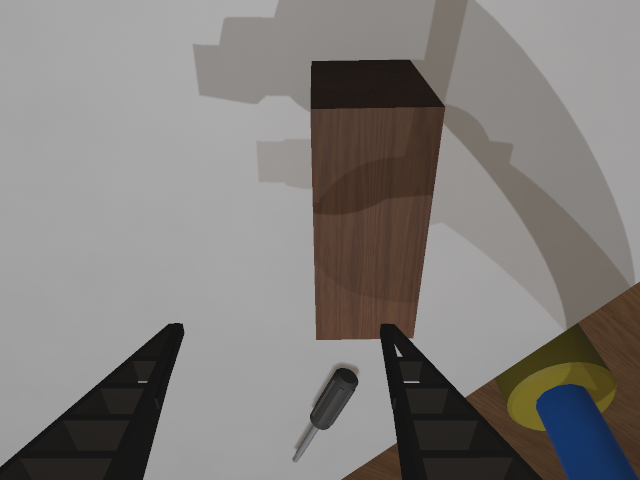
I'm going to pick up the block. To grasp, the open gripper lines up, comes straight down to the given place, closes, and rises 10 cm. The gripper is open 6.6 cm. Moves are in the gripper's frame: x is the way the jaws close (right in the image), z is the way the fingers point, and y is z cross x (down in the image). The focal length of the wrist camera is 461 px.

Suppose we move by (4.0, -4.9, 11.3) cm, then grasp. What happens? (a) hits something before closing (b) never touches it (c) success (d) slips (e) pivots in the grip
c
